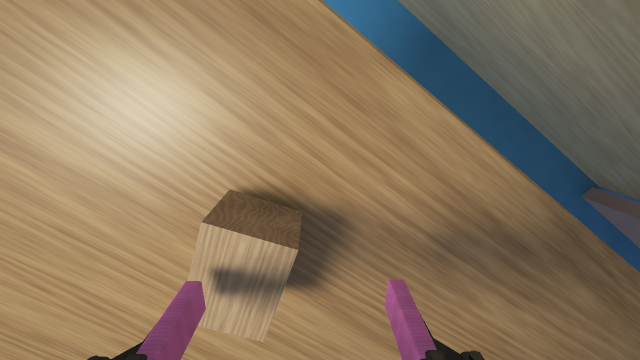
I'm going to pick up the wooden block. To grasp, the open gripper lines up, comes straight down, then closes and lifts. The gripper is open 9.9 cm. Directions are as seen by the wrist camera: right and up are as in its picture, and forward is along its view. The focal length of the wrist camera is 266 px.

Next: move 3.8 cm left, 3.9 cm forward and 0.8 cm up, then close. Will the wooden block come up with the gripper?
Yes

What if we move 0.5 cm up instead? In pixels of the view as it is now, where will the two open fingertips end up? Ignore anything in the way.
(204, 286) and (386, 284)

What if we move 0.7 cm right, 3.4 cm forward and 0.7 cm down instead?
(236, 284) and (383, 282)
